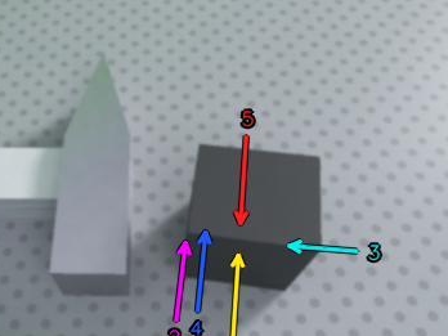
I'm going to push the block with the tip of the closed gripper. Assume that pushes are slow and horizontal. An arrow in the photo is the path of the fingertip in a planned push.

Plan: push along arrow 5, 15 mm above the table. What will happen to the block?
It slides along with almost no turn.
